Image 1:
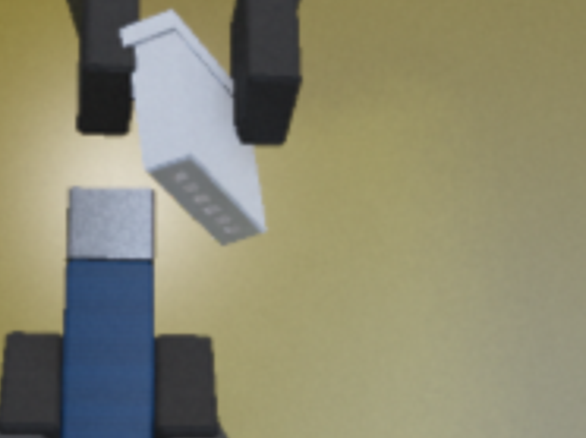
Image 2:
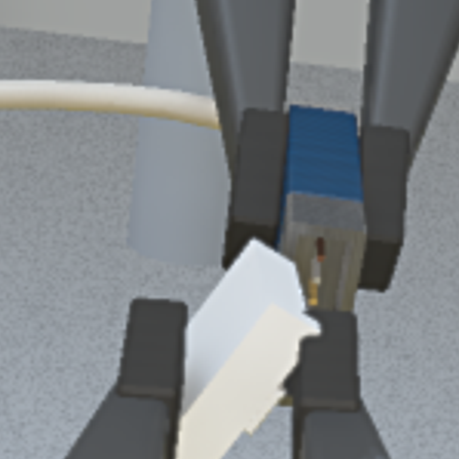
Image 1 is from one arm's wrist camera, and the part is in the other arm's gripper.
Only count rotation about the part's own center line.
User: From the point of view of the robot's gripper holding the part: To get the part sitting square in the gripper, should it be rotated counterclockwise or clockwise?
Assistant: Counterclockwise
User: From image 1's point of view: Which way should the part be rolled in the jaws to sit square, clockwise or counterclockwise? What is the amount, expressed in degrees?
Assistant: Clockwise, 32°
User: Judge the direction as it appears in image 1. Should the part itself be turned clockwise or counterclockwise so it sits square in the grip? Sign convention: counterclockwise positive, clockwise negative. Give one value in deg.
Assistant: -32
